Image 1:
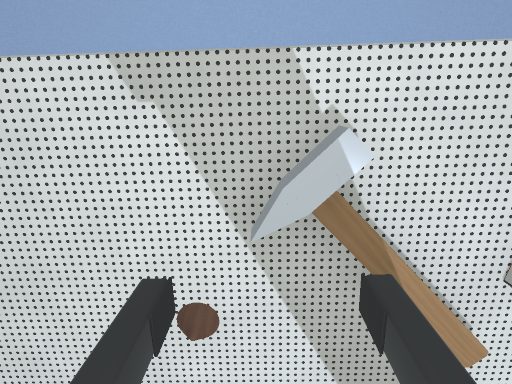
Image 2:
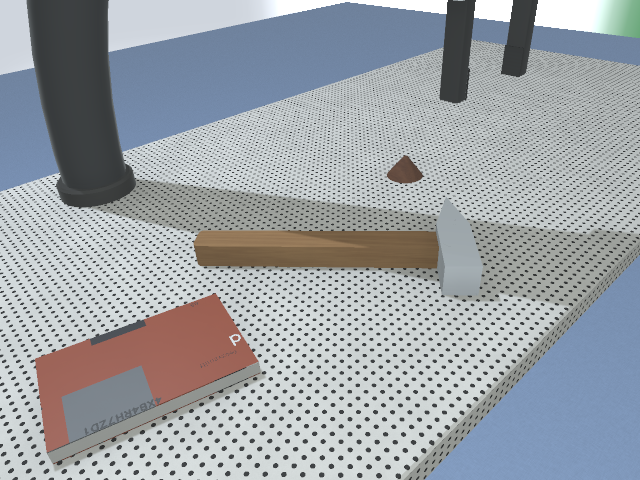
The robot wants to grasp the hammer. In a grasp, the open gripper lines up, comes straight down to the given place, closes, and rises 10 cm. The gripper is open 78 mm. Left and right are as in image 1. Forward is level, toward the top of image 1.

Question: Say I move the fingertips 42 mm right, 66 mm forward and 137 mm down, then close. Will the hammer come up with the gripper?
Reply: No.

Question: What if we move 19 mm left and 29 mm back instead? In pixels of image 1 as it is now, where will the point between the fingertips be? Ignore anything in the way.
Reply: (223, 348)

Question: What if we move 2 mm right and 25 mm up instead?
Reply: (273, 337)
